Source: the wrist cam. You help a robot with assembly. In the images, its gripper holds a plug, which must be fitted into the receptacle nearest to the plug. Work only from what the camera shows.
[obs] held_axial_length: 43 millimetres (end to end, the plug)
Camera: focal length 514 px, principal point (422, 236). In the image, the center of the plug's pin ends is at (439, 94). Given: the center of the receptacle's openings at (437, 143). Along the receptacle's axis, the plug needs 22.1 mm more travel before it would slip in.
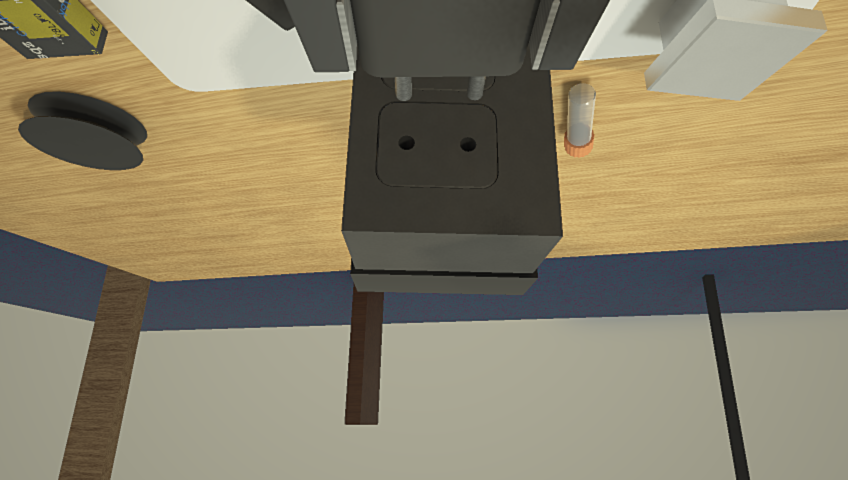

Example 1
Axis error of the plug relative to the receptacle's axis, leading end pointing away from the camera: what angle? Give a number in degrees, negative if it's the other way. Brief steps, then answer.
If it were straight, the plug would be seen about 35° from end-on
It's seen about 36° from end-on
Its tail end leans 36 - 35 = 1° further from the camera, so its leading end points nearer to the camera
=> -1
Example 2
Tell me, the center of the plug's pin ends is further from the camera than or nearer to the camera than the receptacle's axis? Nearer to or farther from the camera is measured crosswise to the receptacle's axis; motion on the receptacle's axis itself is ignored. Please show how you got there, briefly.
Leading end at (439, 94), receptacle at (437, 143)
Gap along the axis ≈ 22.1 mm
Pushed straight in, it lands at (435, 137)
Its miss has a component of 6.2 px further from the camera
Scale that way ≈ 2.84 px/mm
Offset = 6.2 / 2.84 = 2.2 mm
=> Further
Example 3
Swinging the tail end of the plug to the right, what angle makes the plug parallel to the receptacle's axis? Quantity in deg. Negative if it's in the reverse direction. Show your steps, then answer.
Leading end at (439, 94)
30 mm back along its center line: (443, 10)
If it were straight, that would be at (446, 11)
The difference has a component of 2.6 px to the left
At about 4.65 px/mm, that's 2.6 / 4.65 = 0.6 mm
Its tail end leans asin(0.6 / 30) = 1° that way, so its leading end points to the right
=> +1
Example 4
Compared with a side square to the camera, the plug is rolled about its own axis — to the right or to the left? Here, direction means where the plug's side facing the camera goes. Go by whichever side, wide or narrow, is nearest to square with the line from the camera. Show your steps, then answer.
Across its leading end, its midline runs from (396, 95) to (482, 94)
Square to the camera, that would run from (396, 92) to (482, 96)
So it's rolled about 4° to the right
=> Right
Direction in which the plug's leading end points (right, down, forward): [0.00, 0.34, 0.94]
